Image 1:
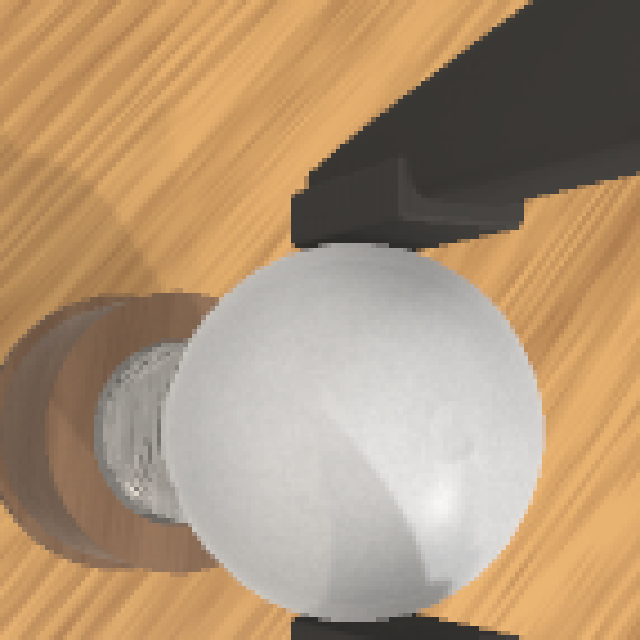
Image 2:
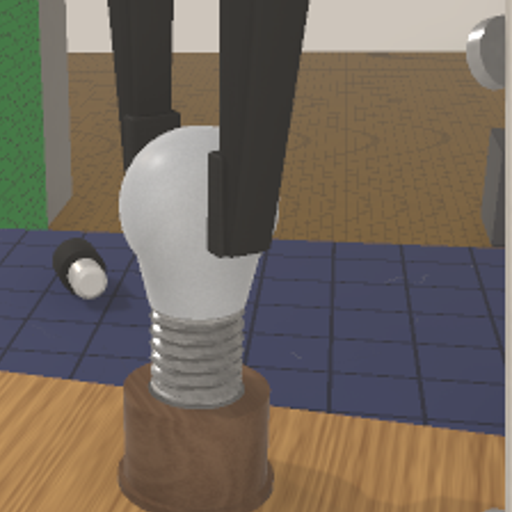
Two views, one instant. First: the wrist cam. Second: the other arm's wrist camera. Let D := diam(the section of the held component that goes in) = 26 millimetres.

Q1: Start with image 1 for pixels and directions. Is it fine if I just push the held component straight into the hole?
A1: Yes. It's lined up and straight, so guide it straight in.

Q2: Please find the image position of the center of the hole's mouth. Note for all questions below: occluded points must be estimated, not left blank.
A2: [181, 432]

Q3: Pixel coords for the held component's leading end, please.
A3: [182, 432]

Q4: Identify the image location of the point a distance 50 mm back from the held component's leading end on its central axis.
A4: [342, 432]

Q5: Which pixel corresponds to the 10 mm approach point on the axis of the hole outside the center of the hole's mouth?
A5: [207, 432]

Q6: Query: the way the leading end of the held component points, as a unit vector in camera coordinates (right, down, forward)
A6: [-0.40, 0.00, 0.92]

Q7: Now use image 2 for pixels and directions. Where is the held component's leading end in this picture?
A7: [196, 386]

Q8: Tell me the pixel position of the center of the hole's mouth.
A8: [196, 387]

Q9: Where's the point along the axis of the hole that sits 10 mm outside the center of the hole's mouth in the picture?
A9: [196, 354]

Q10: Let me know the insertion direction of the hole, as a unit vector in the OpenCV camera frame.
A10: [0.05, 0.93, 0.37]

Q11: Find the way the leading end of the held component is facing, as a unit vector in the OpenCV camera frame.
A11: [0.05, 0.93, 0.37]

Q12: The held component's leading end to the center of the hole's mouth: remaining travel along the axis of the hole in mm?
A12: 0.1 mm

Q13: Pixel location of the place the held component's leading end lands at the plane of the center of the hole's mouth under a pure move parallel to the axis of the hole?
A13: [196, 387]

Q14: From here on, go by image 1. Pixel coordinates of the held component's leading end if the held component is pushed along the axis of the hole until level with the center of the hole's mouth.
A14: [181, 432]
